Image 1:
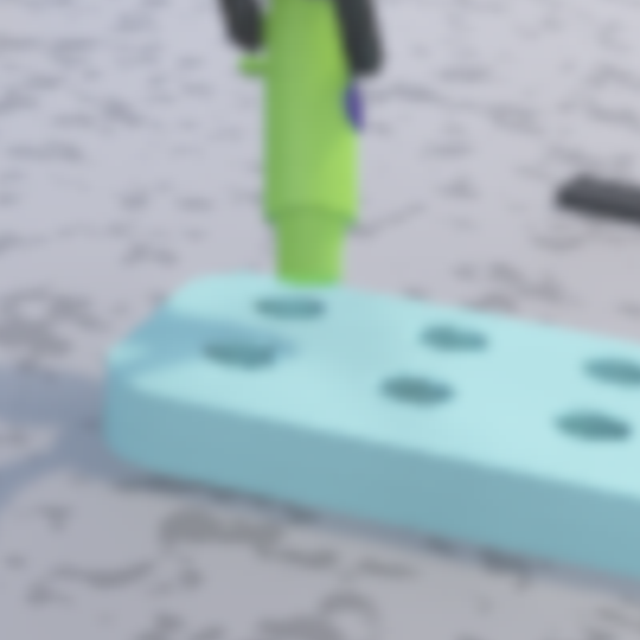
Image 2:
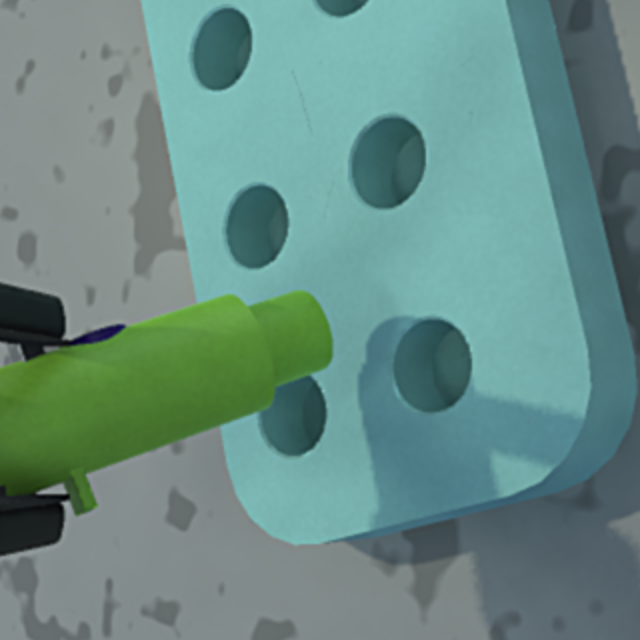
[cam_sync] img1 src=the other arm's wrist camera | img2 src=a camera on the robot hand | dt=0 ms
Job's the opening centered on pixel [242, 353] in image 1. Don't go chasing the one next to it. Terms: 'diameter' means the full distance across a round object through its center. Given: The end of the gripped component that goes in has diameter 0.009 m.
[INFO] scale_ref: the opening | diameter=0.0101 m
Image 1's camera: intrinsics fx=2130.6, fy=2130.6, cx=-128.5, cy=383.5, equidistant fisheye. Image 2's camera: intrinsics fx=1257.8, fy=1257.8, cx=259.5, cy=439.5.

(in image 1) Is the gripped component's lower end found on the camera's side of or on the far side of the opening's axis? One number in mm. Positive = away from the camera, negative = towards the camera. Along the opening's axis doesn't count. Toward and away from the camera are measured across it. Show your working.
Image 1: tip at (309, 280), opening at (242, 353)
Image 2: tip at (312, 329), opening at (429, 365)
Let g be the gap along the axis, d the offset away from image 1's camera, and s the offset to the right in image 1
s ≈ 8.0 mm
In image 1 it looks 10.2 mm out along the axis: 0.93 g + 0.37 d - 0.01 s = 10.2
In image 2 it looks -3.0 mm across the axis (down is positive): 0.59 d - 0.81 s = -3.0
Solving: g = 8.7 mm, d = 5.9 mm
So: +5.9
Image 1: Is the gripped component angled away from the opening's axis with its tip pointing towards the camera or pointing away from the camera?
towards
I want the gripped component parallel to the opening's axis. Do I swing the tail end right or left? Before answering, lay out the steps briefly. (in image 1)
Tip at (309, 280)
30 mm back along its center line: (311, 62)
If it were straight, that would be at (327, 57)
The difference has a component of 14.6 px left
At about 7.65 px/mm, that's 14.6 / 7.65 = 1.9 mm
Its tail end leans asin(1.9 / 30) = 4° that way, so its tip points right
So: right
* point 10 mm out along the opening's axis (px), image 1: (247, 281)
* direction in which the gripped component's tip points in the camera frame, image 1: [-0.06, 0.99, -0.16]
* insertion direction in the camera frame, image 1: [-0.01, 0.92, 0.39]
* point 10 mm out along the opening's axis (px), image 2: (374, 361)
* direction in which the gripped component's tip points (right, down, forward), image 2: [0.88, -0.33, 0.35]
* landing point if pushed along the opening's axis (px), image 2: (362, 333)
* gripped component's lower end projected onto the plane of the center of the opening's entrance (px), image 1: (303, 343)
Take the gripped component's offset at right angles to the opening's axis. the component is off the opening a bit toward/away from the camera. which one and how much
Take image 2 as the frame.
away, 9.4 mm
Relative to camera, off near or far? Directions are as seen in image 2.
Far
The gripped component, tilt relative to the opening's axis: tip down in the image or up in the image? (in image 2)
up
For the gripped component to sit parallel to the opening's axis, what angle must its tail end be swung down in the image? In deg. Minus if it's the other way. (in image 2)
-22
